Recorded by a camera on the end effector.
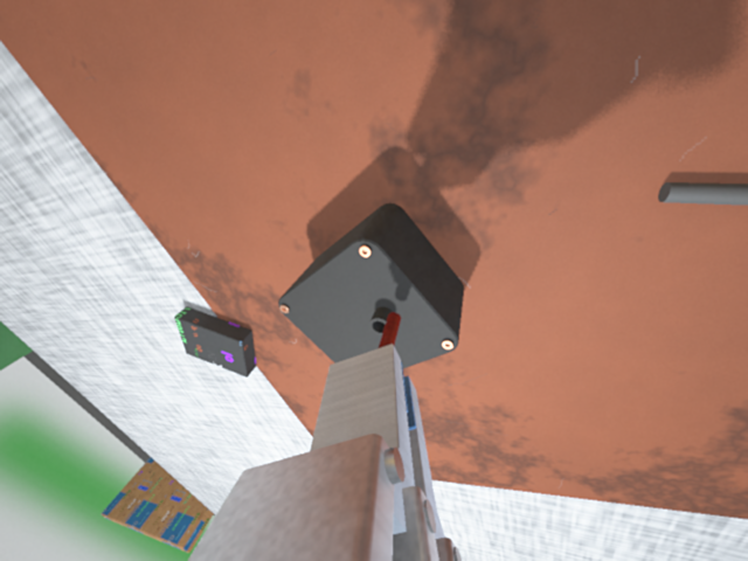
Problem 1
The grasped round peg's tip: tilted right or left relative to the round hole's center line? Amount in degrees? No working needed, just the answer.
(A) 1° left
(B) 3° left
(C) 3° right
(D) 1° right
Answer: B

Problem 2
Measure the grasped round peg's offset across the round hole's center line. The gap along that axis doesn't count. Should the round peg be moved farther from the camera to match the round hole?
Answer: Yes

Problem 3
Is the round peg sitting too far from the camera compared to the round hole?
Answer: No
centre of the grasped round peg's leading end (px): (394, 317)
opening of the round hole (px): (379, 327)
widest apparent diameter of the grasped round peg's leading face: 14 px
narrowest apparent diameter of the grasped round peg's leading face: 10 px
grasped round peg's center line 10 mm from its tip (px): (389, 335)
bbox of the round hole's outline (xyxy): [372, 321, 387, 333]
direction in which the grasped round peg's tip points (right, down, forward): [0.24, -0.56, 0.80]
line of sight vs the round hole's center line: 46°
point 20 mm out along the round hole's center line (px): (364, 364)
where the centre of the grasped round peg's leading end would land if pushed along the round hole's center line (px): (394, 316)
